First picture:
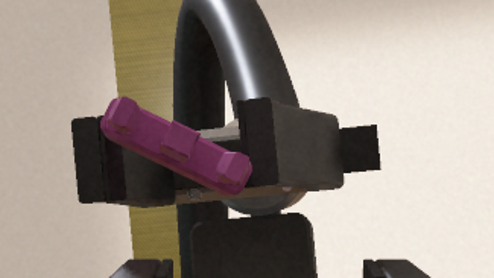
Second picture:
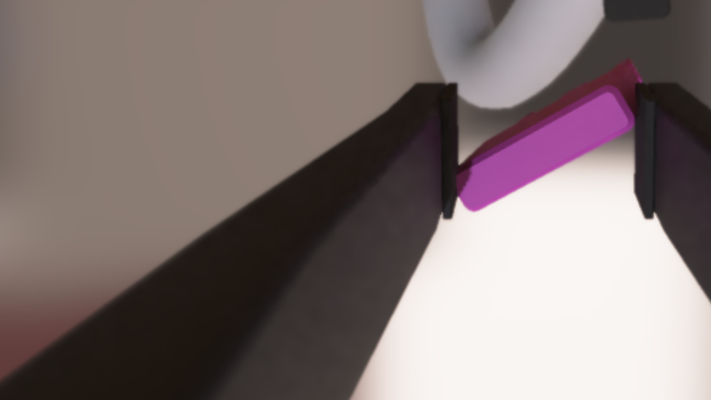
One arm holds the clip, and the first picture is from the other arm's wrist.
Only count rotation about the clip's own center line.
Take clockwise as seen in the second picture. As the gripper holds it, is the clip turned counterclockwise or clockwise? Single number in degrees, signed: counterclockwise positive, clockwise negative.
+31
